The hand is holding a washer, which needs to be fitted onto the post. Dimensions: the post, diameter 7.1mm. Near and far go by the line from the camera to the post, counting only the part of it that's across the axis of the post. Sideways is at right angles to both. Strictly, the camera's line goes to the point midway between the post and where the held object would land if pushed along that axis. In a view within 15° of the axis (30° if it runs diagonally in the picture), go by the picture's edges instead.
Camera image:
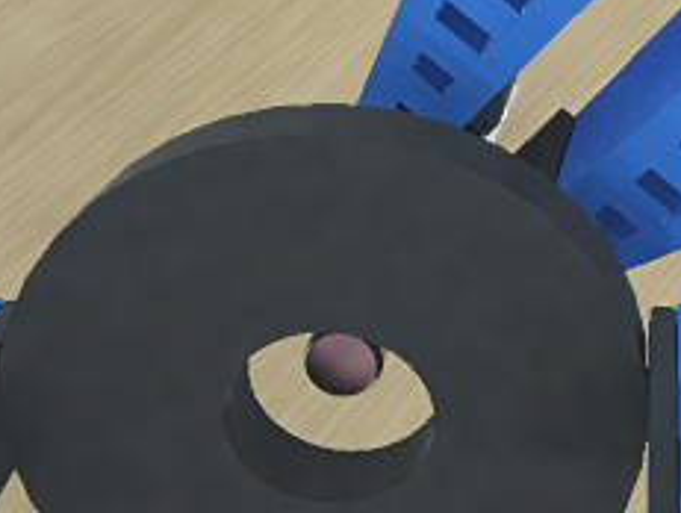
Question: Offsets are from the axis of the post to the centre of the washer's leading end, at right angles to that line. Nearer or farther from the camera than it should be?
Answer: nearer
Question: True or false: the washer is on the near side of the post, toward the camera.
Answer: True
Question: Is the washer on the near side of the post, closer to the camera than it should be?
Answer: Yes
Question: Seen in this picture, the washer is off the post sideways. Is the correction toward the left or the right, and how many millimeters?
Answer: Toward the left, 0.8 mm
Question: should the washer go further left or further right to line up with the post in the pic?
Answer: further left
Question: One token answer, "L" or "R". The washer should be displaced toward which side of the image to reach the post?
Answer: L
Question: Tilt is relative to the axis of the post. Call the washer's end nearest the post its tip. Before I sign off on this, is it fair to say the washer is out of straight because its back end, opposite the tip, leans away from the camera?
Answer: Yes
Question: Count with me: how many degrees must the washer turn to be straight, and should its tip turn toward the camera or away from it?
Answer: 3 degrees, away from the camera.
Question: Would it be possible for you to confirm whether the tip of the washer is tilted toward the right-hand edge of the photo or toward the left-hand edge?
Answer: It is tilted toward the left-hand edge.
